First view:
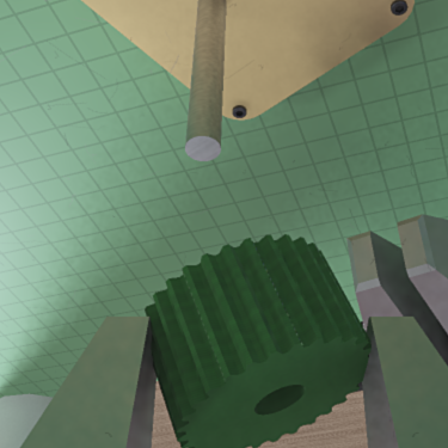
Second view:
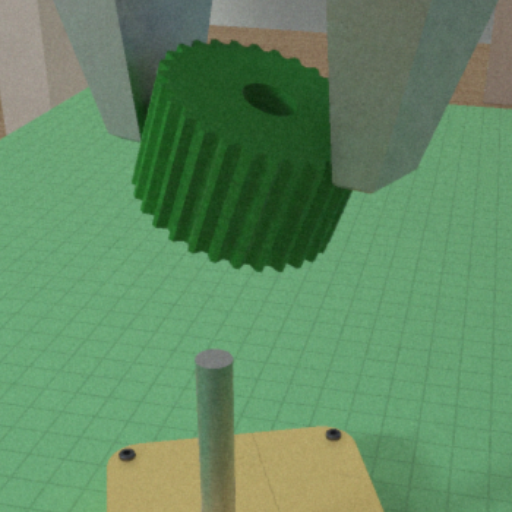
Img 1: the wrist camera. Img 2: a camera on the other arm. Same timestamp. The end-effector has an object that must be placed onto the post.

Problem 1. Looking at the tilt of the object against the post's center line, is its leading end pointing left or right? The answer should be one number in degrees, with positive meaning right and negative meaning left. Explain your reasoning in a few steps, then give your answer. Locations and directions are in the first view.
Leading end at [236, 298]
20 mm back along its center line: [279, 397]
If it were straight, that would be at [234, 403]
The difference has a component of 44.8 px right
At about 6.1 px/mm, that's 44.8 / 6.1 = 7.3 mm
Its back end leans asin(7.3 / 20) = 21° that way, so its leading end points left
Answer: -21
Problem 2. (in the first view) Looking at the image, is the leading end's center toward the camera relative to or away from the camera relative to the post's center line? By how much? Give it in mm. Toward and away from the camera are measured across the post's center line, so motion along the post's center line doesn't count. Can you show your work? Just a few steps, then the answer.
The first view: leading end at [236, 298], post at [202, 148]
The second view: leading end at [234, 202], post at [213, 358]
Let g be the gap along the axis, d the offset away from the first view's camera, and s the offset to the right in the first view
s ≈ 7.7 mm
In the first view it looks 26.8 mm out along the axis: 0.71 g + 0.7 d - 0.02 s = 26.8
In the second view it looks 26.8 mm out along the axis: 0.85 g - 0.4 d - 0.33 s = 26.8
Solving: g = 35.6 mm, d = 2.4 mm
Answer: away, 2.4 mm
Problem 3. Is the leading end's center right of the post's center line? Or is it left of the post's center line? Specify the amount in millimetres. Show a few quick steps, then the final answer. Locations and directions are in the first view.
Leading end at [236, 298], post at [202, 148]
Gap along the axis ≈ 35.5 mm
Pushed straight on, it lands at [238, 158]
Its miss has a component of 35.7 px right
Scale that way ≈ 4.66 px/mm
Offset = 35.7 / 4.66 = 7.7 mm
Answer: right, 7.7 mm
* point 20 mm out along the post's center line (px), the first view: [198, 222]
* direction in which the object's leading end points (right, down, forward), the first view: [-0.37, -0.69, 0.63]
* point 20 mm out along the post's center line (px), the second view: [211, 267]
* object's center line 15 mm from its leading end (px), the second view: [259, 128]
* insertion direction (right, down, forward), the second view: [-0.03, 0.85, 0.52]
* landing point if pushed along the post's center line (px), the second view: [237, 376]
